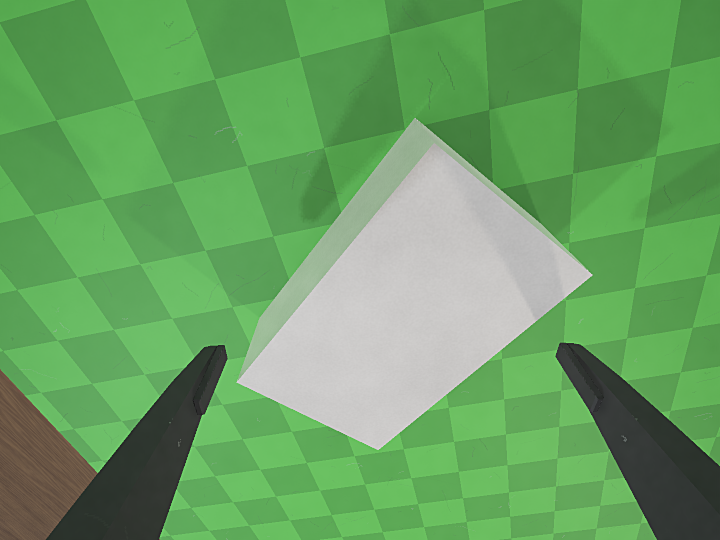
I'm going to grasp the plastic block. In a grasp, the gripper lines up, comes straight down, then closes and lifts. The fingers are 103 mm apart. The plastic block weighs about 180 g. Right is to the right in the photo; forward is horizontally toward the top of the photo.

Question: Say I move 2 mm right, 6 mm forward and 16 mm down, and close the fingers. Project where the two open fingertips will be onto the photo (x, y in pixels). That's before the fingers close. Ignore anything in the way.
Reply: (243, 306) and (545, 304)

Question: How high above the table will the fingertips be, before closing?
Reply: 20 mm

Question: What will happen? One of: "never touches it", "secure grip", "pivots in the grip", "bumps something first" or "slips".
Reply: secure grip

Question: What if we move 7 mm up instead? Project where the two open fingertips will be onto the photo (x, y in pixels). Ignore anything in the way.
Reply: (219, 368) and (567, 365)

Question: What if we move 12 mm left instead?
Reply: (188, 351) and (518, 349)

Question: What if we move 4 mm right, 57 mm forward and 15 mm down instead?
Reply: (222, 155) and (601, 152)

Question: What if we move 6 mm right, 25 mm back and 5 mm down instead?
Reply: (259, 394) and (548, 392)
